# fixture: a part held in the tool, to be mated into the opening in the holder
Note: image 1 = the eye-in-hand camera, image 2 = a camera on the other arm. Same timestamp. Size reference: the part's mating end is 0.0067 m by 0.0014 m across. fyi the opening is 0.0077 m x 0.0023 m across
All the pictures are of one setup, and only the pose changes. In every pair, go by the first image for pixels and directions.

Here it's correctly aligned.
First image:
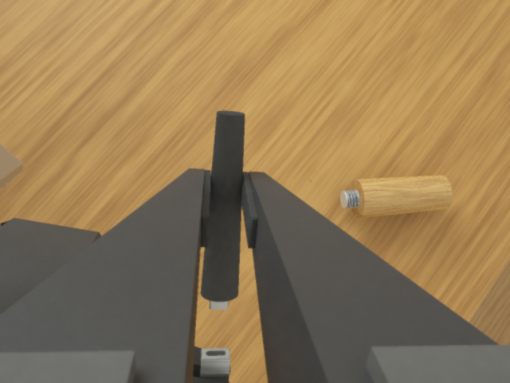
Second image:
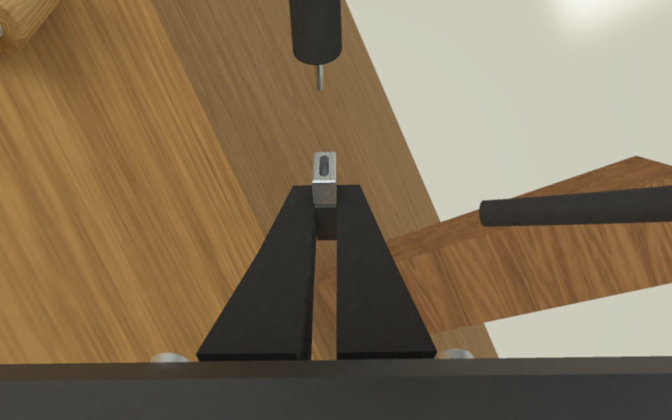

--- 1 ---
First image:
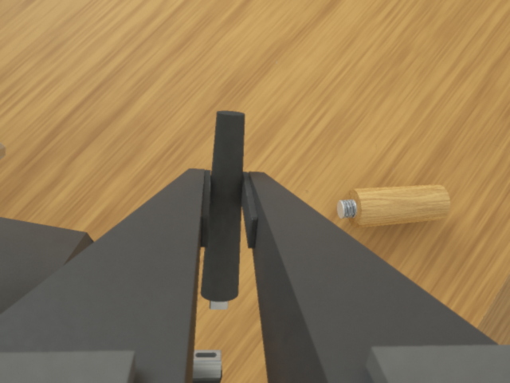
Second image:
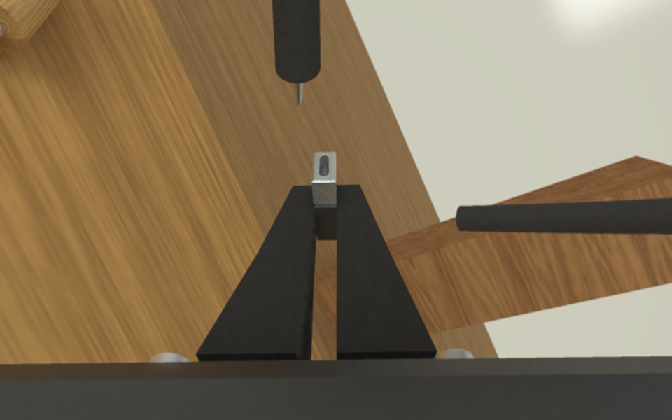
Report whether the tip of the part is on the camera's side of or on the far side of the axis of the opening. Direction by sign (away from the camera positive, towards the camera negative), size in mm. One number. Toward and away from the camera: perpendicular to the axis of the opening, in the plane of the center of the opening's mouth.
4.9

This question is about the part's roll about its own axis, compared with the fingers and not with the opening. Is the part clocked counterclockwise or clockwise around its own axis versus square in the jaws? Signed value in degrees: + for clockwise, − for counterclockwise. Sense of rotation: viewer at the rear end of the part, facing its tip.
0

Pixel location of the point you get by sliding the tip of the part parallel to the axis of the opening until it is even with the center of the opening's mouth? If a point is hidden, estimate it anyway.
(216, 345)

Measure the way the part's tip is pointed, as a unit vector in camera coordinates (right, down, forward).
[-0.10, 0.91, 0.41]
